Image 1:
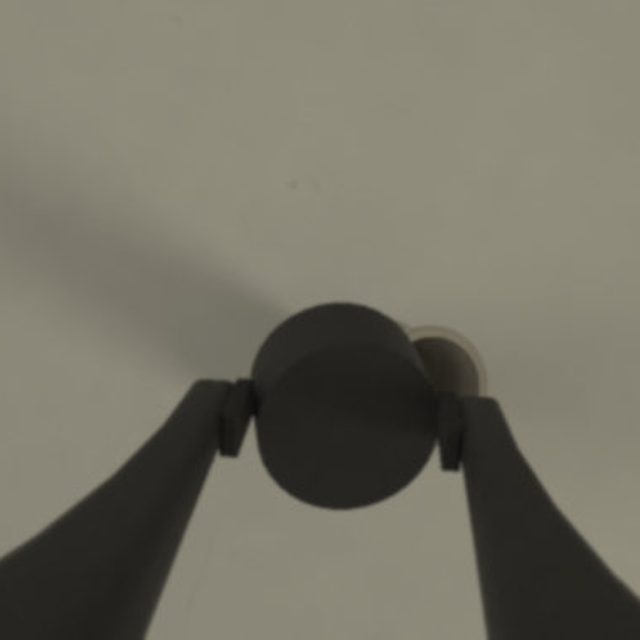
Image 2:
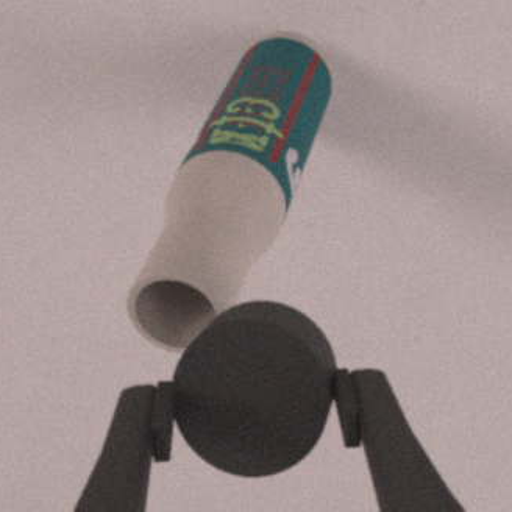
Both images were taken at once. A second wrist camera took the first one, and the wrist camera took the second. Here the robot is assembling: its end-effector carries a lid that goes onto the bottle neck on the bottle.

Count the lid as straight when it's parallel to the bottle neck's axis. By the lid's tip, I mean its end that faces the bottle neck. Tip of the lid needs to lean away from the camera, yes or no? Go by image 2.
No

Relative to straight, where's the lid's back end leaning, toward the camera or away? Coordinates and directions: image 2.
It's leaning toward the camera.

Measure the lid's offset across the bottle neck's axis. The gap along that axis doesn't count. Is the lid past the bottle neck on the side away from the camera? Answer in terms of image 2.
No

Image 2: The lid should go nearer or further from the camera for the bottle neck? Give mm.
Further, 6.3 mm.

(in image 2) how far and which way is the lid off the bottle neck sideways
16.1 mm right
